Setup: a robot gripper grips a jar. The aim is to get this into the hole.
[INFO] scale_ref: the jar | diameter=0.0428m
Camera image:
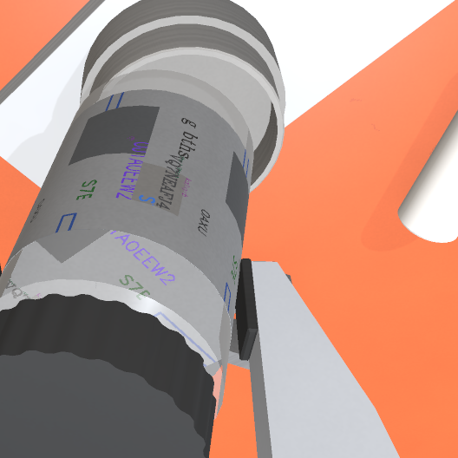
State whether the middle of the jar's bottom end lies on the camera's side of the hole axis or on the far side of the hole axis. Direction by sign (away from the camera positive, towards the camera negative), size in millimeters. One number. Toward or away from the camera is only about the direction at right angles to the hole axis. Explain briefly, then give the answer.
Leading end at (160, 149), hole at (183, 139)
Gap along the axis ≈ 9.3 mm
Pushed straight in, it lands at (159, 128)
Its miss has a component of 13.1 px towards the camera
Scale that way ≈ 3.54 px/mm
Offset = 13.1 / 3.54 = 3.7 mm
Answer: -3.7
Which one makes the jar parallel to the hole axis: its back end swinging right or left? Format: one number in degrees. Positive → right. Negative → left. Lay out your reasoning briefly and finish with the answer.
Leading end at (160, 149)
50 mm back along its center line: (118, 292)
If it were straight, that would be at (166, 295)
The difference has a component of 47.6 px left
At about 5.39 px/mm, that's 47.6 / 5.39 = 8.8 mm
Its back end leans asin(8.8 / 50) = 10° that way, so its leading end points right
Answer: 10
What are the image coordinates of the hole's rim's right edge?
(277, 131)
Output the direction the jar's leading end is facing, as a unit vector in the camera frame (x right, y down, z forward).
[0.26, -0.64, 0.72]
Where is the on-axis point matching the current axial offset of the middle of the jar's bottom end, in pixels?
(185, 160)
